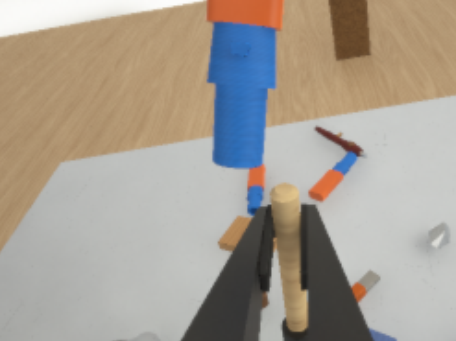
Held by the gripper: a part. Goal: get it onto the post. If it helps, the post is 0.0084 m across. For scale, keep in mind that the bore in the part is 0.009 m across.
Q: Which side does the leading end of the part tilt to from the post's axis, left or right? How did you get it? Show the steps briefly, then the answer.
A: Leading end at [237, 162]
30 mm back along its center line: [243, 53]
If it were straight, that would be at [219, 62]
The difference has a component of 24.0 px right
At about 4.01 px/mm, that's 24.0 / 4.01 = 6.0 mm
Its rear end leans asin(6.0 / 30) = 12° that way, so its leading end points left
=> Left
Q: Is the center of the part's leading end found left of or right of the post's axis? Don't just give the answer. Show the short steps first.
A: Leading end at [237, 162], post at [283, 188]
Gap along the axis ≈ 6.5 mm
Pushed straight on, it lands at [241, 180]
Its miss has a component of 41.2 px left
Scale that way ≈ 3.48 px/mm
Offset = 41.2 / 3.48 = 11.8 mm
=> Left
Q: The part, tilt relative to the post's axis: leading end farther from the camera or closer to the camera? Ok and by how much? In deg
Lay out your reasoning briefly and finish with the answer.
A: If it were straight, the part would be seen about 55° from end-on
It's seen about 77° from end-on
Its rear end leans 77 - 55 = 22° farther from the camera, so its leading end points closer to the camera
=> Closer, 22 deg
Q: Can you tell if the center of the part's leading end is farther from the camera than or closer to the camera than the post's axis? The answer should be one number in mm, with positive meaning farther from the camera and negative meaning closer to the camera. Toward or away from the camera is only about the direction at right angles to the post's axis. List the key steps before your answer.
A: Leading end at [237, 162], post at [283, 188]
Gap along the axis ≈ 6.5 mm
Pushed straight on, it lands at [241, 180]
Its miss has a component of 13.8 px farther from the camera
Scale that way ≈ 2.16 px/mm
Offset = 13.8 / 2.16 = 6.4 mm
=> 6.4
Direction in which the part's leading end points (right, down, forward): [-0.10, 0.96, 0.26]
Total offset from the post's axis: 13.5 mm
